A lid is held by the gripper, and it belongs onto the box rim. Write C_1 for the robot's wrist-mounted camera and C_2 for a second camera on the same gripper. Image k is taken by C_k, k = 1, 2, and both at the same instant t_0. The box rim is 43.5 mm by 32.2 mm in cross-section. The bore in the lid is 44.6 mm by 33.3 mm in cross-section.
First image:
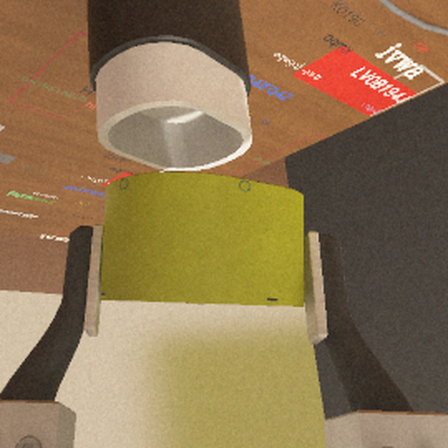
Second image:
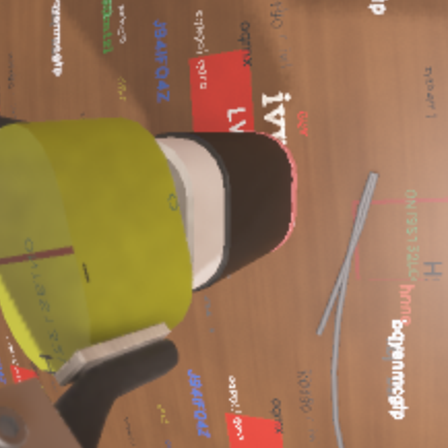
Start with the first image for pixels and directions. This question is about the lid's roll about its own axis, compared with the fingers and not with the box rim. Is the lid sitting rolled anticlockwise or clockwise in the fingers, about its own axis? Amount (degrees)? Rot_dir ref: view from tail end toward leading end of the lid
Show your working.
Across its leading end, its midline runs from (116, 178) to (279, 206)
Square in the fingers, that would run from (106, 190) to (305, 197)
So it's rolled about 32° clockwise
Answer: clockwise, 32 degrees
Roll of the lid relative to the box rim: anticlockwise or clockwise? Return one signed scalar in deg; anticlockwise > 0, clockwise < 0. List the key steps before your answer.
Across its leading end, its midline runs from (116, 178) to (279, 206)
Matched to the box rim, that would run from (133, 174) to (260, 208)
So it's rolled about 15° anticlockwise
Answer: 15
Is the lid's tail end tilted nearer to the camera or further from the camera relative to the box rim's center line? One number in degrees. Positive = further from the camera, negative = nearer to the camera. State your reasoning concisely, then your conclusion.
If it were straight, the lid would be seen about 69° from end-on
It's seen about 78° from end-on
Its tail end leans 78 - 69 = 9° further from the camera, so its leading end points nearer to the camera
Answer: 9
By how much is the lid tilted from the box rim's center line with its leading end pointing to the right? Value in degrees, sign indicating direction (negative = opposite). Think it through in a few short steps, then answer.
Leading end at (205, 193)
20 mm back along its center line: (203, 277)
If it were straight, that would be at (214, 275)
The difference has a component of 10.1 px to the left
At about 4.35 px/mm, that's 10.1 / 4.35 = 2.3 mm
Its tail end leans asin(2.3 / 20) = 7° that way, so its leading end points to the right
Answer: 7
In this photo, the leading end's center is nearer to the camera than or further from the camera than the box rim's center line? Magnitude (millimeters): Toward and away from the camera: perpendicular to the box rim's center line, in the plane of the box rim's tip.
nearer, 8.3 mm
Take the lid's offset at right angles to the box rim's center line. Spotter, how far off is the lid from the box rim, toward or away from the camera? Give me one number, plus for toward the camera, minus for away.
+8.3 mm
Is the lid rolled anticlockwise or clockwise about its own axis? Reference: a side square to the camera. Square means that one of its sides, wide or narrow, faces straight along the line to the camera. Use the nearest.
clockwise
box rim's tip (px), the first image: (177, 140)
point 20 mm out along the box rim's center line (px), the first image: (183, 211)
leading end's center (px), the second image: (125, 228)
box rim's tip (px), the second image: (141, 222)
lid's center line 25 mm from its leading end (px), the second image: (27, 254)
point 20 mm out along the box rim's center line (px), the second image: (90, 236)
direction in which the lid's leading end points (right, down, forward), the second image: [0.49, -0.16, 0.85]
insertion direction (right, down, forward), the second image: [0.32, -0.13, 0.94]
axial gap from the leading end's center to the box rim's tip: 18.8 mm
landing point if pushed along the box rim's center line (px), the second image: (172, 215)
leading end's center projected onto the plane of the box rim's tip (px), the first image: (198, 123)
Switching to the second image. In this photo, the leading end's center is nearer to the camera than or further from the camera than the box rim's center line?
nearer
